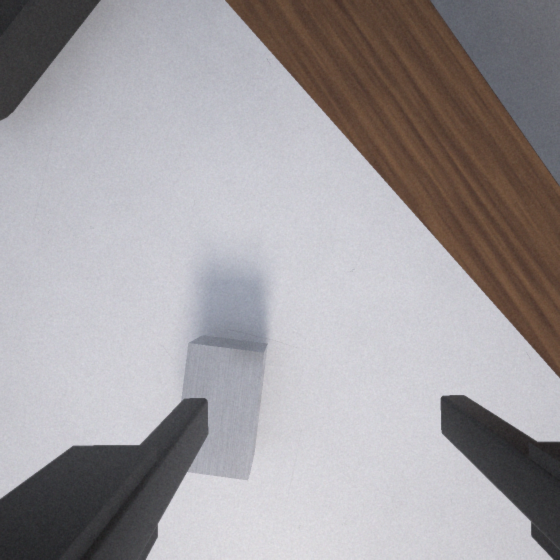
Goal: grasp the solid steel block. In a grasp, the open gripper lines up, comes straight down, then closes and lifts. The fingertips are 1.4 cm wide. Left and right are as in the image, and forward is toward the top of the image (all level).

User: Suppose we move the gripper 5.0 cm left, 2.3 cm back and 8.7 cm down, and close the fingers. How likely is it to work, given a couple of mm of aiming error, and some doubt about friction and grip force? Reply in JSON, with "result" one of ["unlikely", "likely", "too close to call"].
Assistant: {"result": "likely"}

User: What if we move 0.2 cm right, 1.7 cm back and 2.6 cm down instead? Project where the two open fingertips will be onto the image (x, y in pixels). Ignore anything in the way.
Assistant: (225, 438) and (420, 436)

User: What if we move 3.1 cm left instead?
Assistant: (121, 415) and (349, 413)

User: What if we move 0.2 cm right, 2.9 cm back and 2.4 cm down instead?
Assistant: (226, 467) and (424, 466)

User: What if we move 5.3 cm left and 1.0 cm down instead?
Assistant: (76, 406) and (287, 404)

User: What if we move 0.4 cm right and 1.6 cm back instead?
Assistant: (220, 462) and (452, 461)

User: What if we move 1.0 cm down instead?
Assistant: (214, 407) and (429, 405)

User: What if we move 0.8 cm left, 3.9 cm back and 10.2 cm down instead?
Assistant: (230, 426) and (364, 425)

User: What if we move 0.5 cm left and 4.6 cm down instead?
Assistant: (217, 384) and (391, 382)
